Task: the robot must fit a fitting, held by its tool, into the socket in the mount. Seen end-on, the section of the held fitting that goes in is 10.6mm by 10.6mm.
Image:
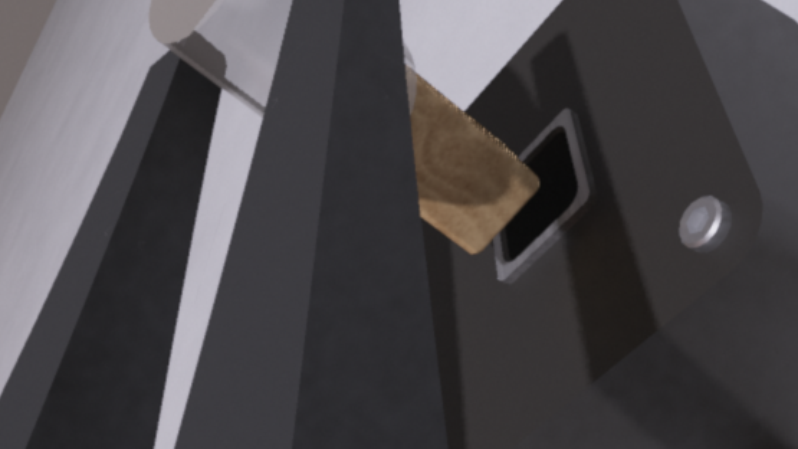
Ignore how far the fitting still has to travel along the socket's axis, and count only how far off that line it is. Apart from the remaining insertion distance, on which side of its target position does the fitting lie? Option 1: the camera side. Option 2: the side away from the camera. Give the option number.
1
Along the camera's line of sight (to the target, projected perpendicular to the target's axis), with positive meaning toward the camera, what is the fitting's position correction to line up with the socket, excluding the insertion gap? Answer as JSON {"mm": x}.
{"mm": -0.7}
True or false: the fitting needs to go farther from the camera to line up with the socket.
True
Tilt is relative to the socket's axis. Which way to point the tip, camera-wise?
Toward the camera.
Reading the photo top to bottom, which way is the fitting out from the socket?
Toward the bottom
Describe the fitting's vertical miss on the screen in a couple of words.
Too far down
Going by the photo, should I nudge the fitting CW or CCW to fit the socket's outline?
Nudge it 22° CW.
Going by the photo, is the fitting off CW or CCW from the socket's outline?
It's off 22° CCW.
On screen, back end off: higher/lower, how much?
Higher, 10°
